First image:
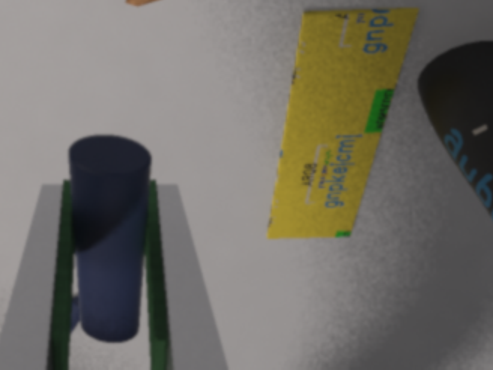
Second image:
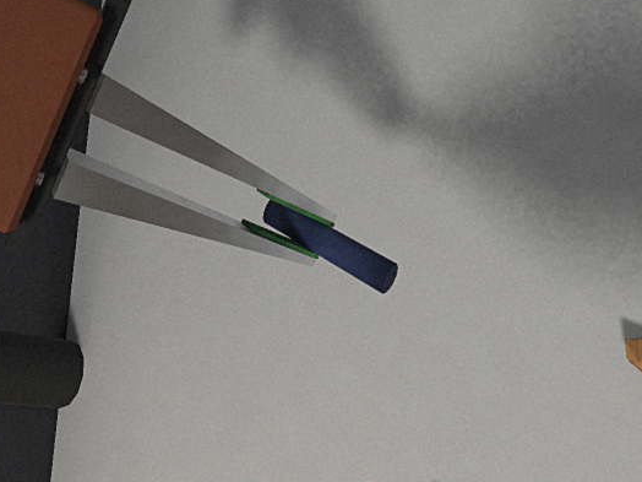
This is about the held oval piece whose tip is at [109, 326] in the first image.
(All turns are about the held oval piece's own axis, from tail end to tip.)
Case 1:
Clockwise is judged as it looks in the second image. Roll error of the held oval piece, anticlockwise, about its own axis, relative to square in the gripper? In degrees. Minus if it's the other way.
+7

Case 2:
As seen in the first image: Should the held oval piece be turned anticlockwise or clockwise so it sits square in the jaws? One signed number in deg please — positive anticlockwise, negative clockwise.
+7

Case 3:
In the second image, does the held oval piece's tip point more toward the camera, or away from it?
Toward

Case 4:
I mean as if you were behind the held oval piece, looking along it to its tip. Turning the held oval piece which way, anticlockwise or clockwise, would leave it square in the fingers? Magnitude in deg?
Anticlockwise, 7°

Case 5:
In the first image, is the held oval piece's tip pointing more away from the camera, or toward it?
Away
